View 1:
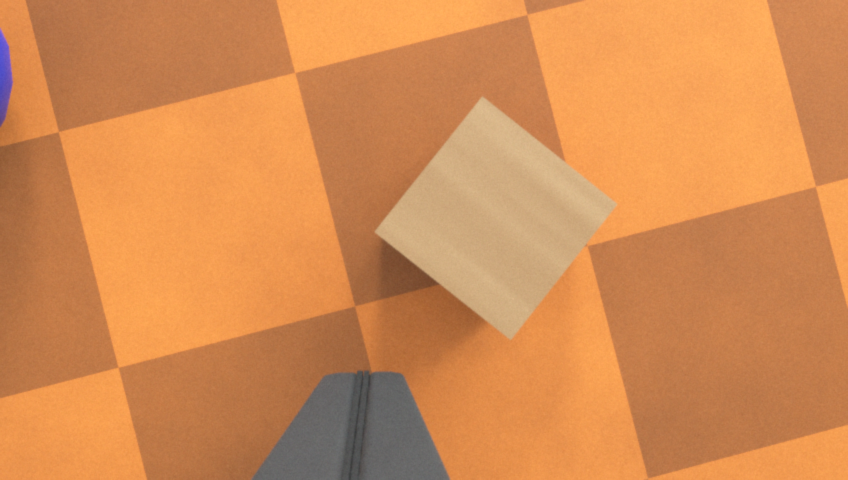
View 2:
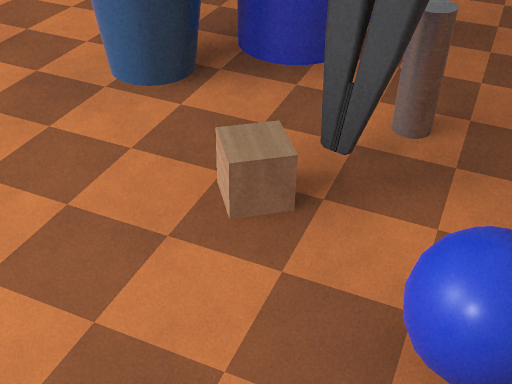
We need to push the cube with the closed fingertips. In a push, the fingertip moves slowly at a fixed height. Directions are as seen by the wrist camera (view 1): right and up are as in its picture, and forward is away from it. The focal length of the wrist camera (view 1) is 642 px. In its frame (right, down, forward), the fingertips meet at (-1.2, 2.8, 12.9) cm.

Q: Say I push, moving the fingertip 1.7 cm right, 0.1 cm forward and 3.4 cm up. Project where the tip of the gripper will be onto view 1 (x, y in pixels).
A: (449, 209)

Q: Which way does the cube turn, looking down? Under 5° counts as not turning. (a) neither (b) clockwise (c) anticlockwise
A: b
